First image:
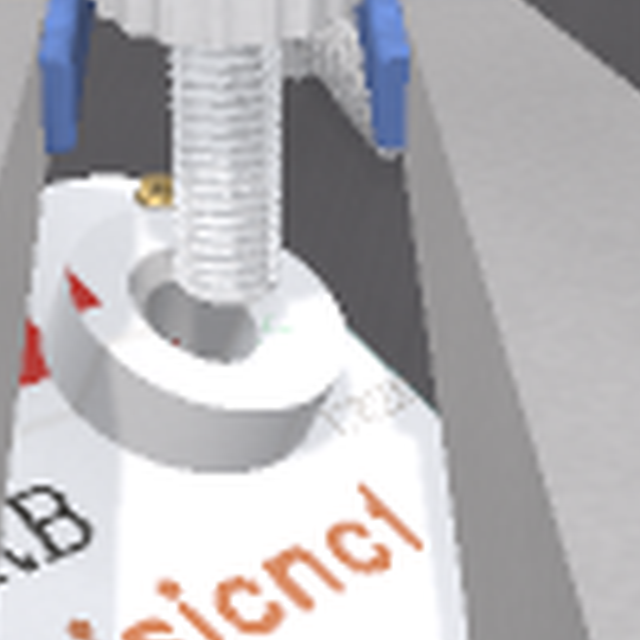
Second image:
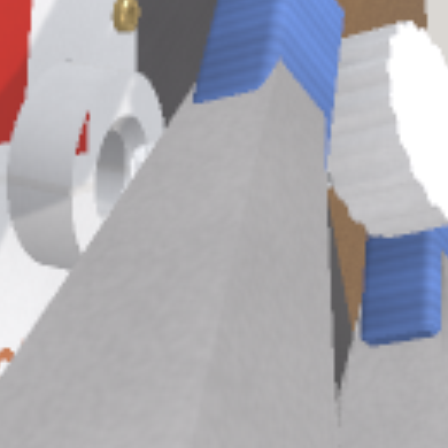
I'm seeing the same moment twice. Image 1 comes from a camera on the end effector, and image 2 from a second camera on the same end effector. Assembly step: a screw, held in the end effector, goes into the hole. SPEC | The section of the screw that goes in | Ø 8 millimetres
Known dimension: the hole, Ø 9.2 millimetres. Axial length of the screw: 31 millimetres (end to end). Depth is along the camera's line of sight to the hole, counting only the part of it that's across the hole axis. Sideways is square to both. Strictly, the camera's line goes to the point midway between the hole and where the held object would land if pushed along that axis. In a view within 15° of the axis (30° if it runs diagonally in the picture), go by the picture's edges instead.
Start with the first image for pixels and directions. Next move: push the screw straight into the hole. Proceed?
Not yet. Tilt the screw's back end 20° right, pivoting on its tip. Then guide it straight in.
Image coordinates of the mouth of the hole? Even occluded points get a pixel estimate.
(209, 304)
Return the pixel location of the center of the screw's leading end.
(227, 277)
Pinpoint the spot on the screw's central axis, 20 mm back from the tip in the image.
(225, 37)
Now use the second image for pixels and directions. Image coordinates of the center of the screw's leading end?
(150, 181)
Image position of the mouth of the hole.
(123, 175)
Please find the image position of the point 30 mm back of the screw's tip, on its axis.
(425, 123)
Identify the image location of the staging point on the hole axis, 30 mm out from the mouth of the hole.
(419, 209)
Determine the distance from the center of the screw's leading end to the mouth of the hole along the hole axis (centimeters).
0.29 cm
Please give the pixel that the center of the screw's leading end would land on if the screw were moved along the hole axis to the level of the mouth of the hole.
(124, 177)
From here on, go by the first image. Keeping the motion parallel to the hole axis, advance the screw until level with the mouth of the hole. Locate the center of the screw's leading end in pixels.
(214, 305)
